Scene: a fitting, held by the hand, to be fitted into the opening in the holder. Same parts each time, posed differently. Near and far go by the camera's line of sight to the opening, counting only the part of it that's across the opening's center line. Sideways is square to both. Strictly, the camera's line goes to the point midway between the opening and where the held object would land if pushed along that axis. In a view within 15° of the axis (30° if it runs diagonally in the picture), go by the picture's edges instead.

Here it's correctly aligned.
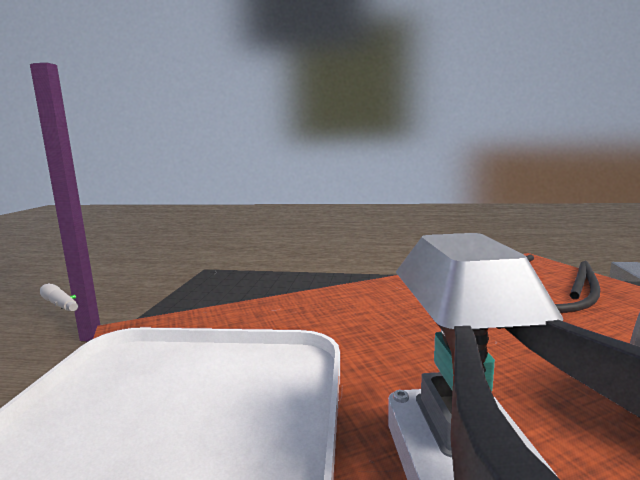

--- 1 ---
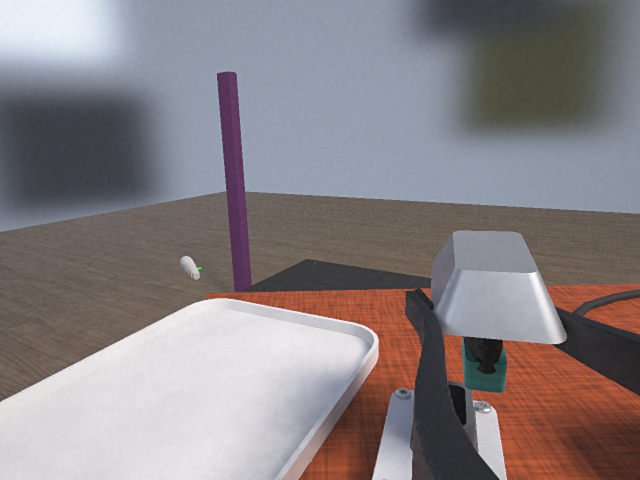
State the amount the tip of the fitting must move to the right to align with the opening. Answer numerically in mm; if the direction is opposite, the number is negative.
-12.8
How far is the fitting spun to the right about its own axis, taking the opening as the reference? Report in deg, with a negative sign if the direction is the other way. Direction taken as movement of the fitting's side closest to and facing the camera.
2
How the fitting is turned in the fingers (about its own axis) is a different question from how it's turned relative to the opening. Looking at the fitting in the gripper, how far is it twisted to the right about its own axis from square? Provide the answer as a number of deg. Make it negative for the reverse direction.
-20
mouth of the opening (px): [445, 402]
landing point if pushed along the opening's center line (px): [479, 404]

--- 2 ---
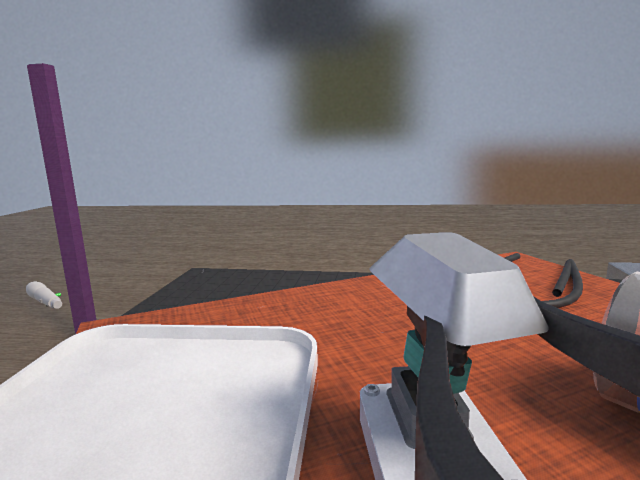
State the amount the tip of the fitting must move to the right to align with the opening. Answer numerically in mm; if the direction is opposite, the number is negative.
-1.8
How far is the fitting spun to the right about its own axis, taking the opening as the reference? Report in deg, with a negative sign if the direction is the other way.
16
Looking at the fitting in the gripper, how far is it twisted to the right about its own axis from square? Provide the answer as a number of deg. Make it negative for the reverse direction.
15
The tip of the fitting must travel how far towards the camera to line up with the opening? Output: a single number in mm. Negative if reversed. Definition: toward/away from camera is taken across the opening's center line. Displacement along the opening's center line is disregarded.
1.7
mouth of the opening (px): [427, 387]
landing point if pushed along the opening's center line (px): [432, 385]
